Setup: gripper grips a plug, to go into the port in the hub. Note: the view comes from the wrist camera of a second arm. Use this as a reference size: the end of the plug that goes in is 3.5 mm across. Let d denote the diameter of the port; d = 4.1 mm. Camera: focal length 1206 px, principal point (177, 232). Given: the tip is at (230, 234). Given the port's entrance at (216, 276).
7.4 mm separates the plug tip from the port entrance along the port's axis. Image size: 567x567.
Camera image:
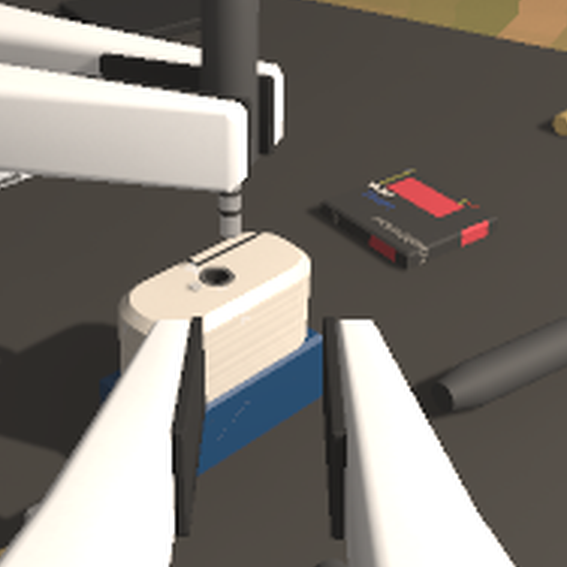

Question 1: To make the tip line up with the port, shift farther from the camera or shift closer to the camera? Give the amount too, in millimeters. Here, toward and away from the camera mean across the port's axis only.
closer, 1 mm

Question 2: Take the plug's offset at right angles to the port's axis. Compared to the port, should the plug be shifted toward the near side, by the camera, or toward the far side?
Toward the near side, 1 mm.

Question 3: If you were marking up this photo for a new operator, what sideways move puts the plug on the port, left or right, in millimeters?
Left, 2 mm

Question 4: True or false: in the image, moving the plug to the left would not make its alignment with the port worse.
True
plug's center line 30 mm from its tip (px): (229, 62)
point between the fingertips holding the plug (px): (261, 128)
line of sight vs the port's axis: 56°
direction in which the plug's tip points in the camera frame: [0.02, 0.88, 0.48]
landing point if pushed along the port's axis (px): (229, 272)
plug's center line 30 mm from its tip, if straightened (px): (234, 66)
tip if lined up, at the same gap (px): (217, 239)
